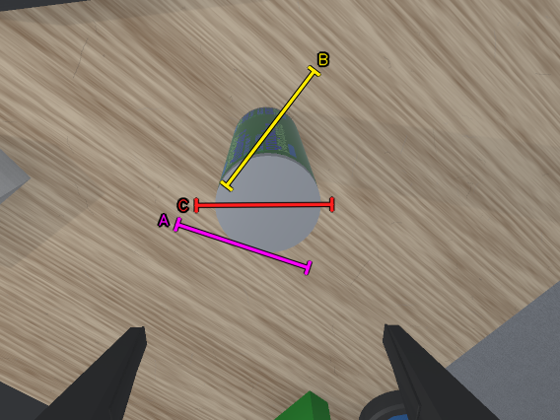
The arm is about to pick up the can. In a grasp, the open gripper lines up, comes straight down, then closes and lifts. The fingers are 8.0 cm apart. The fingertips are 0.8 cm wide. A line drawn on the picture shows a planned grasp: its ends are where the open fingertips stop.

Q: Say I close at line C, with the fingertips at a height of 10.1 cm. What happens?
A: It's held firmly, and lifts cleanly.
